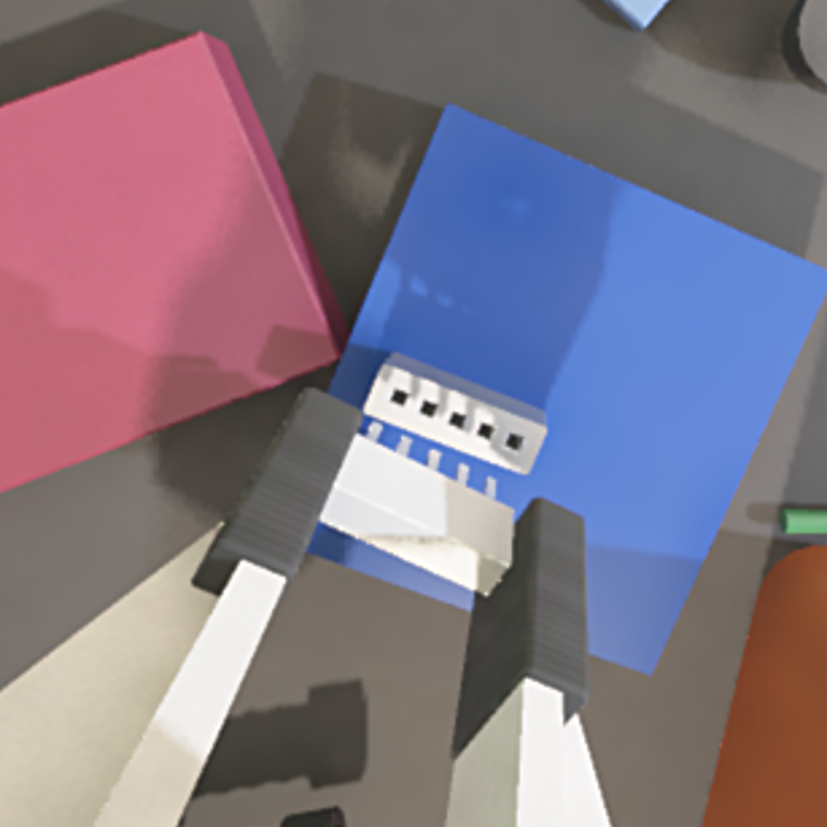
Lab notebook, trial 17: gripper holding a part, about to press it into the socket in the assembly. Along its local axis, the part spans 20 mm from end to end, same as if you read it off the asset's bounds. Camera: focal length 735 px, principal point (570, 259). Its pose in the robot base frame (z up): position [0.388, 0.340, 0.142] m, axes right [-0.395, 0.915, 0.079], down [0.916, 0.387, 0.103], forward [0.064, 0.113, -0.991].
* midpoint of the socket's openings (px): (456, 420)
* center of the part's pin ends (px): (433, 454)
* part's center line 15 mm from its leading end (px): (418, 516)
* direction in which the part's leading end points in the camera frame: [-0.04, -0.32, 0.95]
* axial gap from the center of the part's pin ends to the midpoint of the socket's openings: 4.5 mm
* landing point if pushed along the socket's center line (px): (436, 444)

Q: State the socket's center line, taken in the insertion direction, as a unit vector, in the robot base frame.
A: [0.00, 0.00, -1.00]

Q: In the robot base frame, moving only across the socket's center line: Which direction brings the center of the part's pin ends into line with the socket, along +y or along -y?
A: +y

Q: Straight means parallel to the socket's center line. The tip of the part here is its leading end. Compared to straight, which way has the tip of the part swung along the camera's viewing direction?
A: Toward the camera

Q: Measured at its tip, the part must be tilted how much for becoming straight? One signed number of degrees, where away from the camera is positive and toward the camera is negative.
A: +13°

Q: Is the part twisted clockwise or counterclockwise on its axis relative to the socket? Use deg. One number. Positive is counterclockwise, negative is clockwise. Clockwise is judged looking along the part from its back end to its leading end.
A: -7

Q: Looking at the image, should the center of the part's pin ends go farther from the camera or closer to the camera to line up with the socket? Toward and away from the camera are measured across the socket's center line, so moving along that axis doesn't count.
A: closer

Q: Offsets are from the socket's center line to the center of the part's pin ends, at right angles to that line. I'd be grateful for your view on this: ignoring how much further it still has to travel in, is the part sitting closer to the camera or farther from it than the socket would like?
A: farther

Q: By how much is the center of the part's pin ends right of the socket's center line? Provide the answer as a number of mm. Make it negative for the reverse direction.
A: -2.2

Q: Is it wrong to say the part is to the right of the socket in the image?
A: Yes
